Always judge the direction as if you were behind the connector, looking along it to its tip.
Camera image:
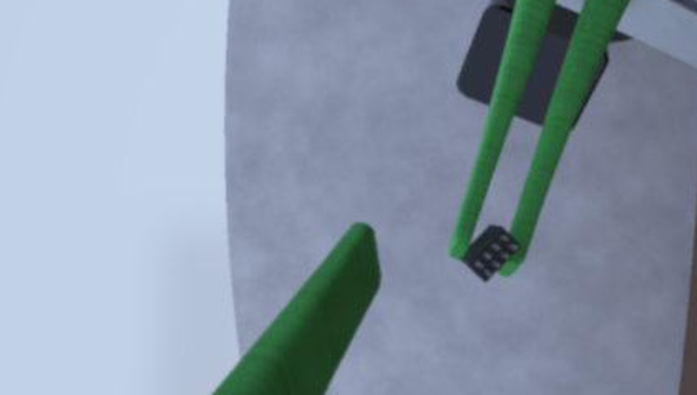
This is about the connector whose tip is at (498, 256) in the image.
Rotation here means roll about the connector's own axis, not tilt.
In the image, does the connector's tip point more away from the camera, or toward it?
toward
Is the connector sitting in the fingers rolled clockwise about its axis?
no
